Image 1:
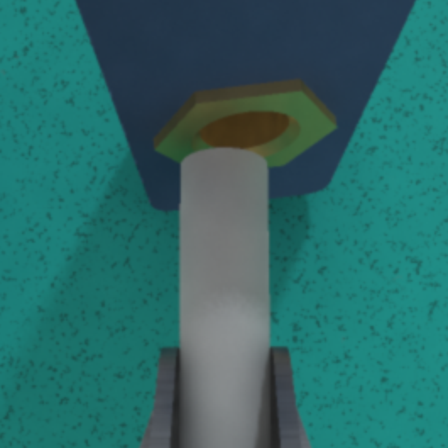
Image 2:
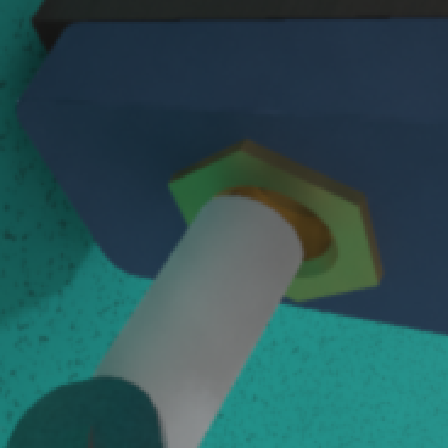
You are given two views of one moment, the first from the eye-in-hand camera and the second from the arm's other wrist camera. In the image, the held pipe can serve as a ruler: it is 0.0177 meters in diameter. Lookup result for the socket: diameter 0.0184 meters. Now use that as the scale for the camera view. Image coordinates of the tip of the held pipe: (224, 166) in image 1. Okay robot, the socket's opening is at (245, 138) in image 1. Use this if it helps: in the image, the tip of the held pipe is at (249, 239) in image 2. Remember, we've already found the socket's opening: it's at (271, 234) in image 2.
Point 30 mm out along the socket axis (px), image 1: (265, 282)
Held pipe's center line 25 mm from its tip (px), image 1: (224, 288)
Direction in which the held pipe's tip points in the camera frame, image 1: [0.00, -0.99, 0.12]
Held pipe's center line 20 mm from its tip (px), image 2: (190, 335)
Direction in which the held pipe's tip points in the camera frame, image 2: [0.49, -0.78, 0.40]
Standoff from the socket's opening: 5.3 mm
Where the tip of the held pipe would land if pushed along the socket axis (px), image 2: (263, 212)
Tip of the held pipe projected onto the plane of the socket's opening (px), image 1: (220, 142)

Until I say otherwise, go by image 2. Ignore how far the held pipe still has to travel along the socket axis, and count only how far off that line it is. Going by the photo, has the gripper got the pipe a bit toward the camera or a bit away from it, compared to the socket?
A bit toward the camera, 4.4 mm.

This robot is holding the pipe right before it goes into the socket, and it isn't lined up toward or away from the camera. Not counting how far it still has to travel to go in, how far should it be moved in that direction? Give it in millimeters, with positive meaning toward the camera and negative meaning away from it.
-4.4 mm

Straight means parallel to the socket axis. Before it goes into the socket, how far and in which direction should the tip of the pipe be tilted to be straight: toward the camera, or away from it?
6° toward the camera

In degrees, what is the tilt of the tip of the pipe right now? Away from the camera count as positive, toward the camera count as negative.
+6°

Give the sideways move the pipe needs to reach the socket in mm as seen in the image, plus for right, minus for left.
+2.8 mm

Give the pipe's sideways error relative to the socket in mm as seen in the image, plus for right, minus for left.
-2.8 mm

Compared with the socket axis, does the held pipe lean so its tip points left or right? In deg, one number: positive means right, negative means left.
+3

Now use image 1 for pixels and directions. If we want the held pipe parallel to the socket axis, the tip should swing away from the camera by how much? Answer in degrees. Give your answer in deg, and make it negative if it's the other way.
-1
